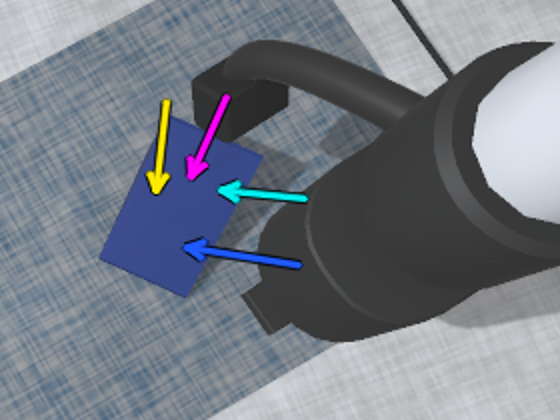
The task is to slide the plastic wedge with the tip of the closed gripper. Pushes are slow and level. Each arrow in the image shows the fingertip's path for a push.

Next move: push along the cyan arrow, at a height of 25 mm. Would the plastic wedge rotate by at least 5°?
No
